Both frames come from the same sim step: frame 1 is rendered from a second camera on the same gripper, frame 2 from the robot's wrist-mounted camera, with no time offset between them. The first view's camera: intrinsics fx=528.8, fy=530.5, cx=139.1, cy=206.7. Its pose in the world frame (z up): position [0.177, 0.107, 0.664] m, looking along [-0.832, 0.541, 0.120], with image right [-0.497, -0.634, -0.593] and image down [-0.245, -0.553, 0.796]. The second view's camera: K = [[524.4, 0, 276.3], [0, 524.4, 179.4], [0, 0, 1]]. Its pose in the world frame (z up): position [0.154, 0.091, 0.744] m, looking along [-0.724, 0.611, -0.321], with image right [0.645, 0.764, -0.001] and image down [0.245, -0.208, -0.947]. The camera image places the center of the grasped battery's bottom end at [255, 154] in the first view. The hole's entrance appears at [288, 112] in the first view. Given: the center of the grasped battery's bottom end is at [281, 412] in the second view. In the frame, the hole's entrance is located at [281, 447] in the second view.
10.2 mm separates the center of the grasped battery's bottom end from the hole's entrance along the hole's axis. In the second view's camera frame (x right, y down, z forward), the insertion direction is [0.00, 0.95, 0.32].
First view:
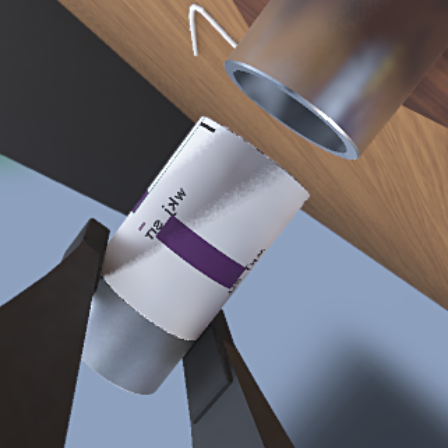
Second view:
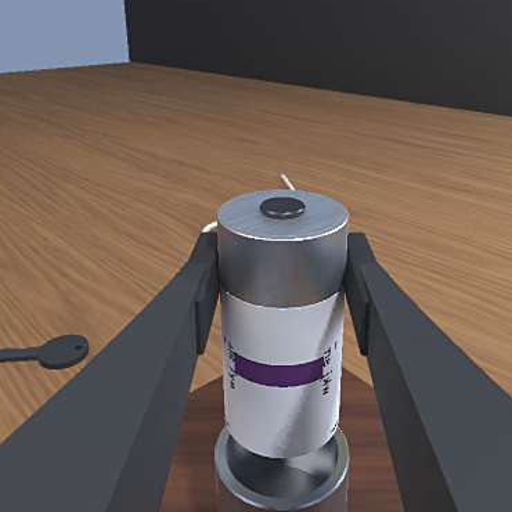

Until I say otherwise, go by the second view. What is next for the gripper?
It's lined up and straight, so slide it straight in.
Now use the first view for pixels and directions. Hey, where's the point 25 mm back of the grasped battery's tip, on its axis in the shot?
[179, 254]
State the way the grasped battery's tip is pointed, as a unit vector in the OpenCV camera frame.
[0.59, -0.80, -0.12]
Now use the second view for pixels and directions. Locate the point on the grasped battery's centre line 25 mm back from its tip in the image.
[282, 319]
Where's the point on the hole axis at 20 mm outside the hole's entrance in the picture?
[281, 377]
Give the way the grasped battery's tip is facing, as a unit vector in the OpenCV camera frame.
[0.00, 0.95, 0.32]
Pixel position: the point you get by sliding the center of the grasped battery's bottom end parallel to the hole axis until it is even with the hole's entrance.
[281, 447]
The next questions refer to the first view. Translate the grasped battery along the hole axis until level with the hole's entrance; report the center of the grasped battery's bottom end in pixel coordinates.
[288, 112]
